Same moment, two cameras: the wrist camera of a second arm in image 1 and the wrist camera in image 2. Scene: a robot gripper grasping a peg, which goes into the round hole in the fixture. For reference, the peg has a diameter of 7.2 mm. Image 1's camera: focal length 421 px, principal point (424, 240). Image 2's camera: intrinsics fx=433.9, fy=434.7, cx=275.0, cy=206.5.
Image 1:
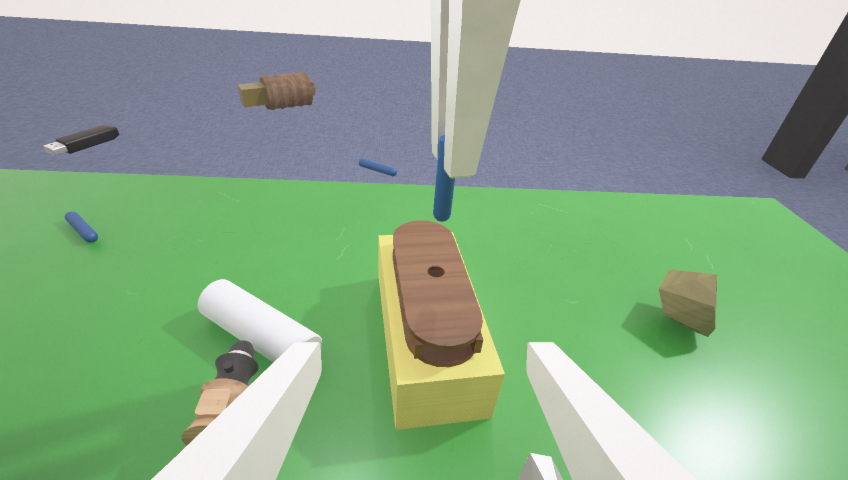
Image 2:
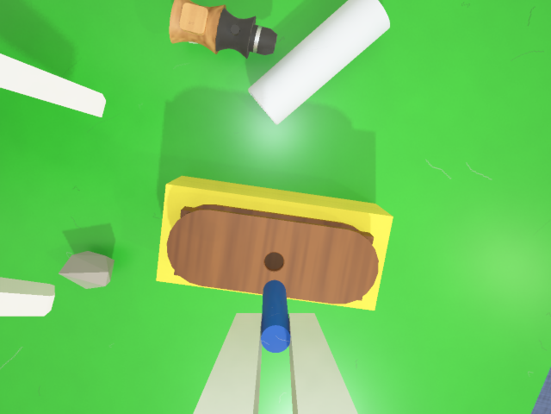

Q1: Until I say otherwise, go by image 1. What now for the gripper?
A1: It's lined up and straight, so push it straight in.
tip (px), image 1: (441, 220)
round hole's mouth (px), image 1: (435, 271)
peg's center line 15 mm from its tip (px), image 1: (444, 187)
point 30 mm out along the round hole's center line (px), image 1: (441, 214)
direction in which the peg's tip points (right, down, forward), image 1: [-0.06, 0.81, 0.59]
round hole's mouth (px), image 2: (274, 261)
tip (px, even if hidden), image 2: (274, 287)
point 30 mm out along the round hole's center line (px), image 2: (274, 290)
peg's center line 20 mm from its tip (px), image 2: (275, 313)
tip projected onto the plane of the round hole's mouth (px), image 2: (274, 261)
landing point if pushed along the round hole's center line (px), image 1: (435, 271)
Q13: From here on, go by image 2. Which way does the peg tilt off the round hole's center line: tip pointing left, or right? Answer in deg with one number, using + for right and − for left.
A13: 0
